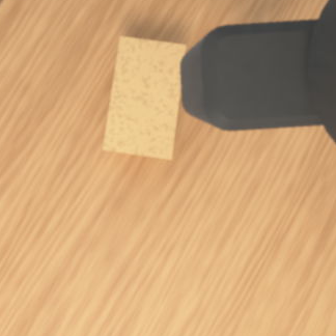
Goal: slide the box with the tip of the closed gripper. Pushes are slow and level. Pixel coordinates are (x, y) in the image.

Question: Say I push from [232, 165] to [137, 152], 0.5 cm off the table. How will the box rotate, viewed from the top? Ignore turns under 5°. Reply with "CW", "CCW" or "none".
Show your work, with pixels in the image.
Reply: In the image, it goes mostly left.
The center of mass is at [145, 99].
The push's line passes below the center of mass.
Pushing left, below the center of mass, turns it clockwise.
Answer: CW
